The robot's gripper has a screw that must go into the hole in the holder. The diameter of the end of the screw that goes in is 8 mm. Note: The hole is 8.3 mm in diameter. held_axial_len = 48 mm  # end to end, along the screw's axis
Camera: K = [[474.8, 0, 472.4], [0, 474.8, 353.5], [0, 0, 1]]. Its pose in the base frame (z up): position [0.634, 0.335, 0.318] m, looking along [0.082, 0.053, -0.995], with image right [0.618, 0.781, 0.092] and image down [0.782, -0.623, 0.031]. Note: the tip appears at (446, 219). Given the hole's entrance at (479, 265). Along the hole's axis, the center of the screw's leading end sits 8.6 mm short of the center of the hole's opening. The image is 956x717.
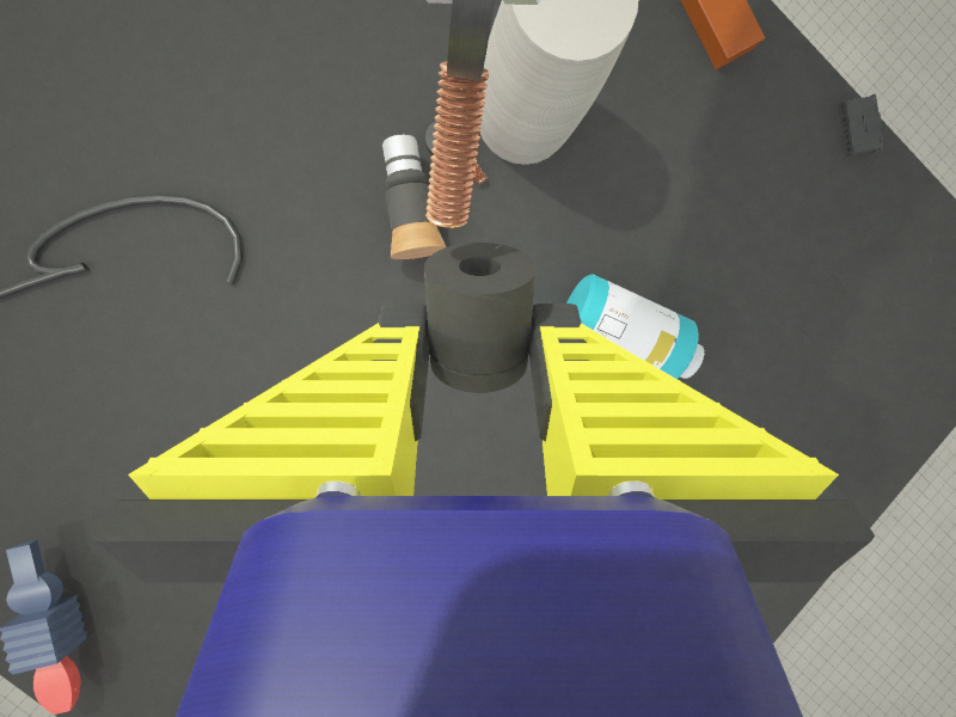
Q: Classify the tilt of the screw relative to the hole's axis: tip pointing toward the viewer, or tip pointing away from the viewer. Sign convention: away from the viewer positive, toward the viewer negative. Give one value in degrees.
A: 2

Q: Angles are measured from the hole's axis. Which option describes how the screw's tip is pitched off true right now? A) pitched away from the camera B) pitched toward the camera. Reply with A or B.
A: A

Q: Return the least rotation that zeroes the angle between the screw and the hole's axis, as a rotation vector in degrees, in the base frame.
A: [2, -5, 7]

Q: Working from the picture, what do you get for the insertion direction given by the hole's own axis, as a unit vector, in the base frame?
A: [0.67, -0.46, -0.58]

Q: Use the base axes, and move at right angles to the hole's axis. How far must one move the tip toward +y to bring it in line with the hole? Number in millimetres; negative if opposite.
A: 4.0

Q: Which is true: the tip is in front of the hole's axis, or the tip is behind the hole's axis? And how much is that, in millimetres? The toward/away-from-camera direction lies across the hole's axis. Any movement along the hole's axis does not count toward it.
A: 2.1 mm behind

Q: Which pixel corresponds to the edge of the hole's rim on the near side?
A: (480, 276)

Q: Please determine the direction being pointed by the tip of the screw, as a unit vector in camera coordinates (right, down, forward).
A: [-0.15, 0.77, 0.63]

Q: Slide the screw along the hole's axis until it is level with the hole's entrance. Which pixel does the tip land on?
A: (448, 261)
